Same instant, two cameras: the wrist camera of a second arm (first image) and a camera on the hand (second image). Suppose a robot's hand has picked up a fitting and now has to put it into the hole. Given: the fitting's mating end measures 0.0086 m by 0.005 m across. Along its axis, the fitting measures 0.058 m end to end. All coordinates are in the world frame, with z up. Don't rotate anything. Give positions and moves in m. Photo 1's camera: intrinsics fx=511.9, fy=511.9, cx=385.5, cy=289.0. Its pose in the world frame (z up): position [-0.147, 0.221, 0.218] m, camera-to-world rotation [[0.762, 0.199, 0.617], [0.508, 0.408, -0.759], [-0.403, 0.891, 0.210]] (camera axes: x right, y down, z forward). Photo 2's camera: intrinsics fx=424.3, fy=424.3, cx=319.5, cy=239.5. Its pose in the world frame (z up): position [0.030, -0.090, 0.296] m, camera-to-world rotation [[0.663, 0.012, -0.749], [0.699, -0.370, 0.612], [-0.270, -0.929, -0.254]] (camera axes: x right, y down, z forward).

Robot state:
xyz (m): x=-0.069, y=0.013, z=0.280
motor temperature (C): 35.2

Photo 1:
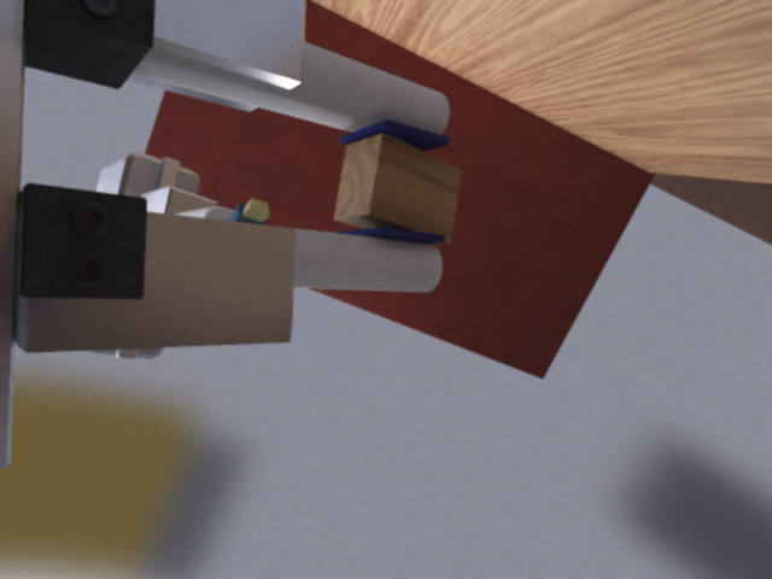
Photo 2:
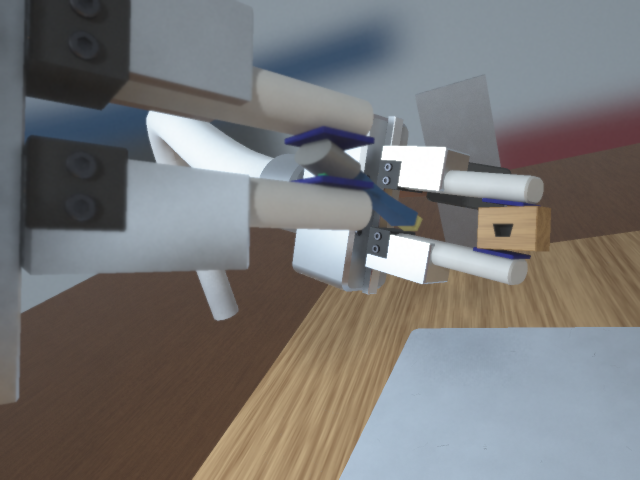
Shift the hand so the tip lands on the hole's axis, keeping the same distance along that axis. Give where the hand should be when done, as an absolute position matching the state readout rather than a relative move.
x=-0.062, y=0.013, z=0.280
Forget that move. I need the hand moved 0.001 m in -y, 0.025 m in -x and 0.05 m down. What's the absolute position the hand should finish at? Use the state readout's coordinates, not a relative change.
x=-0.094, y=0.012, z=0.230
